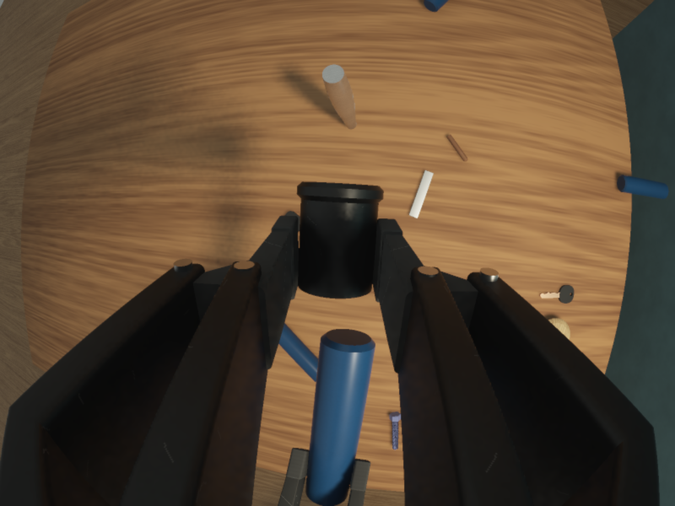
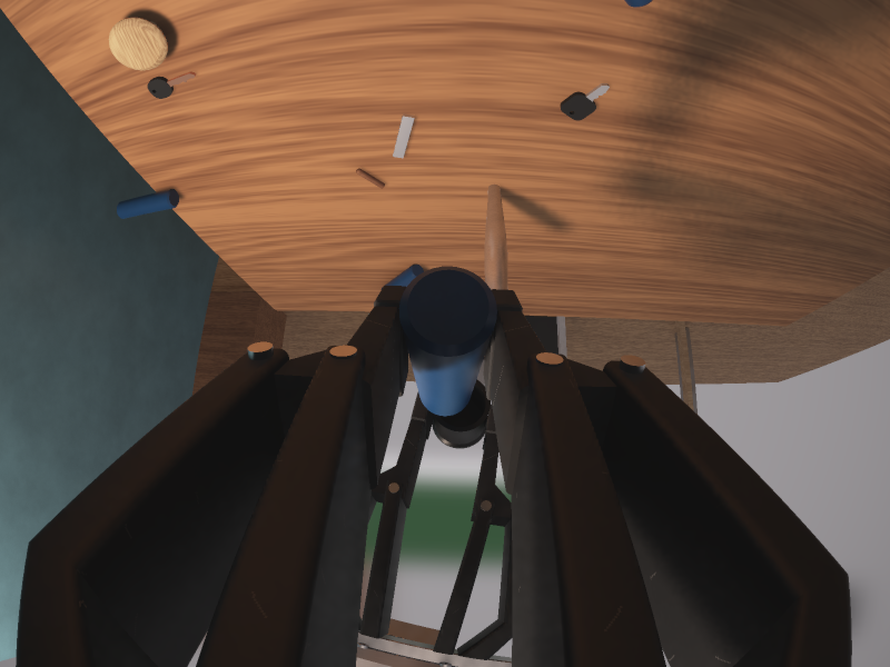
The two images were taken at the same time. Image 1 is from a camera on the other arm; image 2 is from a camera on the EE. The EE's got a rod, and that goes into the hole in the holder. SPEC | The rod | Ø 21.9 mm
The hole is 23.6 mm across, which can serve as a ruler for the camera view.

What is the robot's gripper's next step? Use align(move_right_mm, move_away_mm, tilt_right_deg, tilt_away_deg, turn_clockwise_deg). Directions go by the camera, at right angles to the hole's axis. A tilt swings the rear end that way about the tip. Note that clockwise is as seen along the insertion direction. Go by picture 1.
align(-6.6, 1.8, 3, 6, 0)
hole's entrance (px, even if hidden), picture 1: (334, 286)
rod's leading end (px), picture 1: (348, 336)
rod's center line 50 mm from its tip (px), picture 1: (335, 435)
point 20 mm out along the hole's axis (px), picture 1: (332, 333)
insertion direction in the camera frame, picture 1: [0.05, -0.98, -0.21]
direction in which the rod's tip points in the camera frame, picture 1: [0.11, -0.99, -0.12]
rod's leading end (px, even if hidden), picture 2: (445, 391)
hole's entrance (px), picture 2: (460, 402)
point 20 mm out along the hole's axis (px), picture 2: (461, 389)
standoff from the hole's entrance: 20.0 mm
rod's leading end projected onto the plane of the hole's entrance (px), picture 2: (446, 404)
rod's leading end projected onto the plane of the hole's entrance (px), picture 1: (352, 288)
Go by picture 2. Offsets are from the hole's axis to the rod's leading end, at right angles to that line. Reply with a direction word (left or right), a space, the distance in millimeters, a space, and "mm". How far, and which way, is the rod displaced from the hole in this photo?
left 6.8 mm
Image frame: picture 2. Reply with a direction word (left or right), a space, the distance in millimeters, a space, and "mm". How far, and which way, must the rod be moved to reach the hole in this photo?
right 6.8 mm
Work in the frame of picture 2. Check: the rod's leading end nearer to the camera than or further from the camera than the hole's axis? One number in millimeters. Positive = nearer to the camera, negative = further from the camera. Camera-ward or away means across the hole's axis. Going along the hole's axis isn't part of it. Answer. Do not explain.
0.6
